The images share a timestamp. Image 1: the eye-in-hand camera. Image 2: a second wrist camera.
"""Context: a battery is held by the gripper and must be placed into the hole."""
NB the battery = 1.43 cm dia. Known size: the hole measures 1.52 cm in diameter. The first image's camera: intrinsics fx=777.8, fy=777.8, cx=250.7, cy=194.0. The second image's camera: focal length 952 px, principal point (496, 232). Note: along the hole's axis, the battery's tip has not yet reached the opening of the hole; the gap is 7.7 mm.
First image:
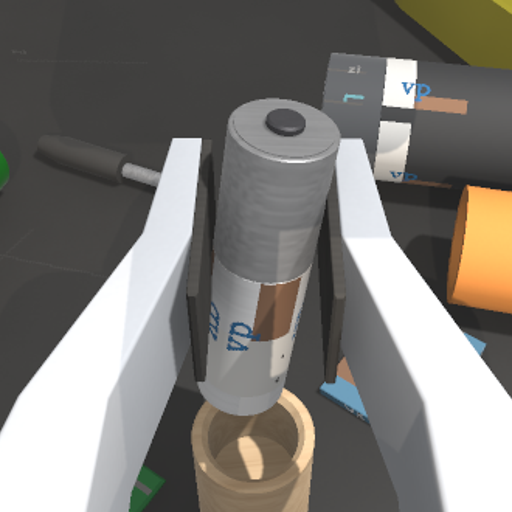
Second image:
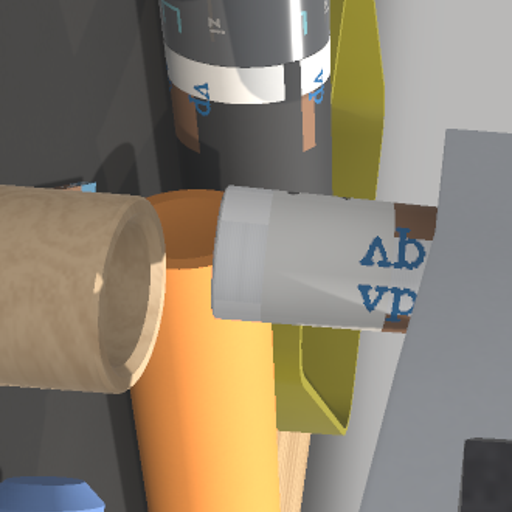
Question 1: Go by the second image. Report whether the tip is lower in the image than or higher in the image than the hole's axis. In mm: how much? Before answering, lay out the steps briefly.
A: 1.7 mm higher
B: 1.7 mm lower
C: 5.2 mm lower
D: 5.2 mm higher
Tip at (219, 251), hole at (135, 294)
Gap along the axis ≈ 7.7 mm
Pushed straight in, it lands at (146, 245)
Its miss has a component of 49.5 px toward the top of the picture
Scale that way ≈ 9.51 px/mm
Offset = 49.5 / 9.51 = 5.2 mm
So: D

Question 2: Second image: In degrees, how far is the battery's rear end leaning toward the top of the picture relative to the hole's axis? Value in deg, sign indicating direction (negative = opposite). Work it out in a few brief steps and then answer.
Tip at (219, 251)
20 mm back along its center line: (405, 268)
If it were straight, that would be at (406, 266)
The difference has a component of 1.3 px toward the bottom of the picture
At about 9.17 px/mm, that's 1.3 / 9.17 = 0.1 mm
Its rear end leans asin(0.1 / 20) = 0° that way
So: 0

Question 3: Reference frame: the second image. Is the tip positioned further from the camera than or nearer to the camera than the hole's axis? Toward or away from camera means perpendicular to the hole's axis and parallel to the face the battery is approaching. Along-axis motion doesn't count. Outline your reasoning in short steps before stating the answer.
The second image: tip at (219, 251), hole at (135, 294)
The first image: tip at (240, 380), hole at (253, 432)
Let g be the gap along the axis, d the offset away from the second image's camera, and s the offset downward in the second image
s ≈ -5.2 mm
In the second image it looks 7.9 mm out along the axis: 0.95 g + 0.32 d + 0.01 s = 7.9
In the first image it looks -2.0 mm across the axis (right is positive): 0.75 d + 0.66 s = -2.0
Solving: g = 7.7 mm, d = 1.9 mm
So: further

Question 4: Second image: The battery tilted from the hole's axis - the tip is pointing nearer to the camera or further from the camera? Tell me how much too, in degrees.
9 degrees nearer
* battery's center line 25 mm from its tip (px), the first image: (259, 270)
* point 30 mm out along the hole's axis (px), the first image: (251, 324)
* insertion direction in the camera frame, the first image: [0.01, 0.72, 0.70]
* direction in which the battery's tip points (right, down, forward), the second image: [-0.98, -0.10, -0.20]
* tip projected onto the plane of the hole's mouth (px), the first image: (241, 405)

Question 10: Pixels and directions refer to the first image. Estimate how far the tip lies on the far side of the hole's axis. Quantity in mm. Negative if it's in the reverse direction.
5.2
